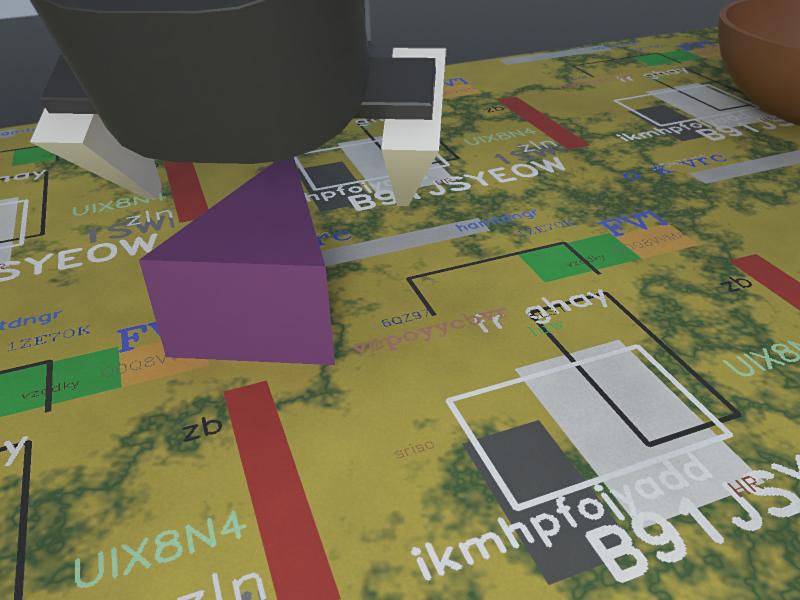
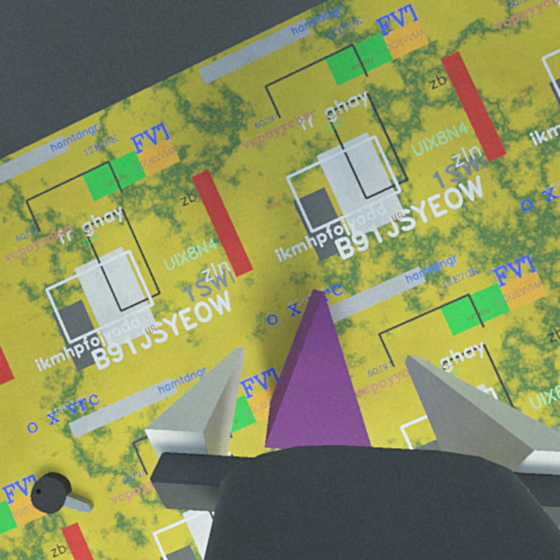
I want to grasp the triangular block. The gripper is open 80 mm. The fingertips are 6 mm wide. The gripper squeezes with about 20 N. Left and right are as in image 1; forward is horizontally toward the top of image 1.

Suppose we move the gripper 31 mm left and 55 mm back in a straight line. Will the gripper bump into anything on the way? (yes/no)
yes
